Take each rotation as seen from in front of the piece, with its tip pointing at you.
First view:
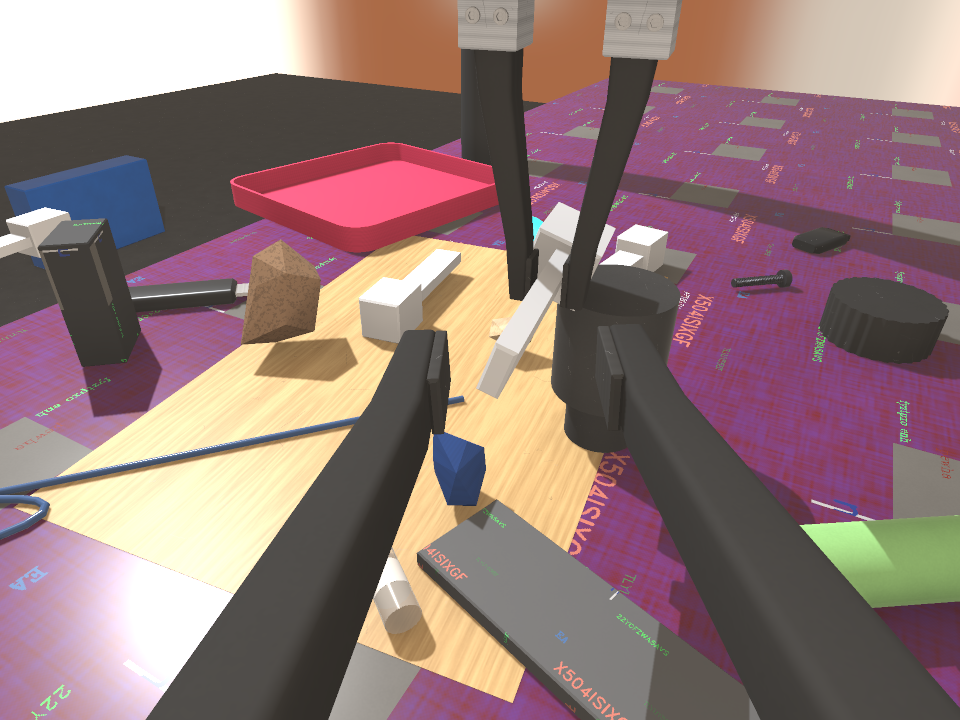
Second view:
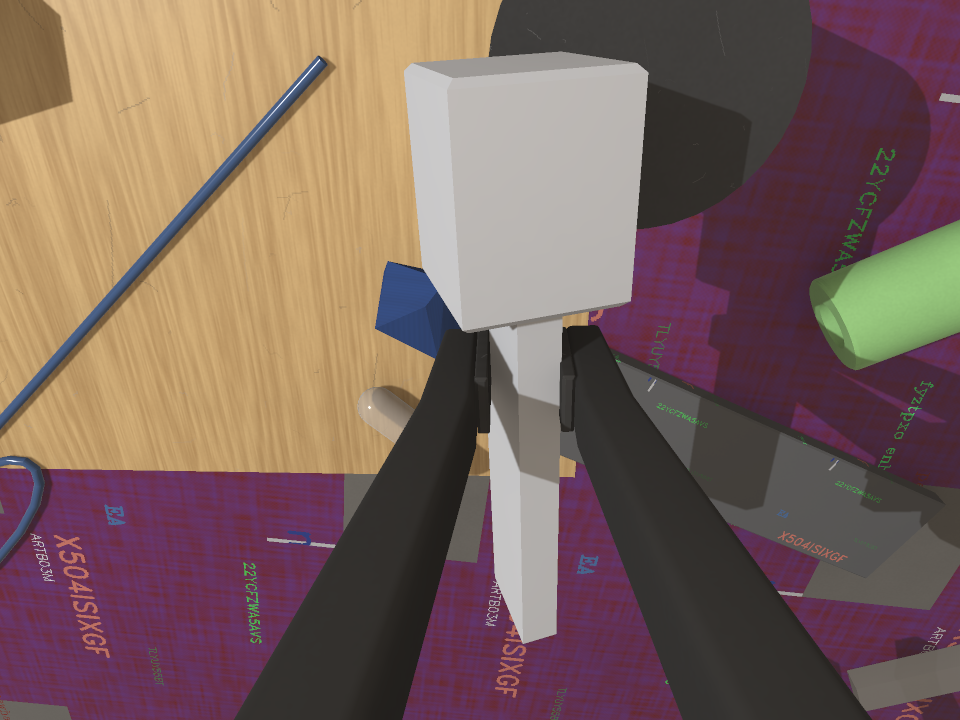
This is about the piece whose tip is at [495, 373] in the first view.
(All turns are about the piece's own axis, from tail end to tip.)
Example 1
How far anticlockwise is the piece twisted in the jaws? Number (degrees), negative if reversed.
-19
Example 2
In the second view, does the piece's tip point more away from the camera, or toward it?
Away
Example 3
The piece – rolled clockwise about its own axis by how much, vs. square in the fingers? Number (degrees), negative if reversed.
19
